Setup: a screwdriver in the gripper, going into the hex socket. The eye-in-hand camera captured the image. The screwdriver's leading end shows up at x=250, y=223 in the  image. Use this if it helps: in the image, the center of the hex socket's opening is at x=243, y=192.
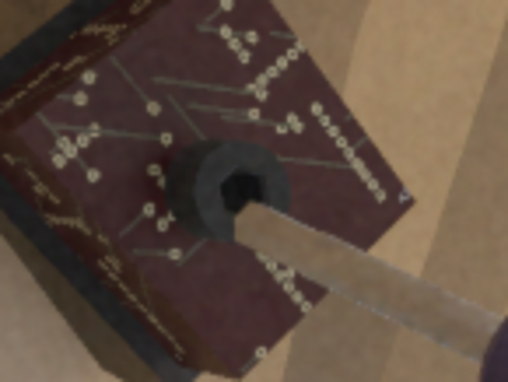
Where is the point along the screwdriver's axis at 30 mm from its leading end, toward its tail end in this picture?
x=457, y=325

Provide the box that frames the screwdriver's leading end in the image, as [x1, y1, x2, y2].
[232, 201, 267, 244]

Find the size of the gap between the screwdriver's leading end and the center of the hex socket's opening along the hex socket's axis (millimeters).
9.1 mm

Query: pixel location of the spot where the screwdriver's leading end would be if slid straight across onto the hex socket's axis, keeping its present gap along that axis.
x=287, y=197

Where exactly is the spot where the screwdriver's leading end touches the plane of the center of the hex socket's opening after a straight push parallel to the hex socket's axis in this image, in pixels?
x=207, y=217

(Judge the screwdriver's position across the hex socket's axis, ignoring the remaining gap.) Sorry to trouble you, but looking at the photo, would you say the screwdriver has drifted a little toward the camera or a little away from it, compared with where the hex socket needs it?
toward

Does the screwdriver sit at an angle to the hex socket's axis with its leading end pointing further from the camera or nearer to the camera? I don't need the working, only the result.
Nearer

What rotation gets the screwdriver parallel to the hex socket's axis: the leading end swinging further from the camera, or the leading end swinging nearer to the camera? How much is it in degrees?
Further, 13°
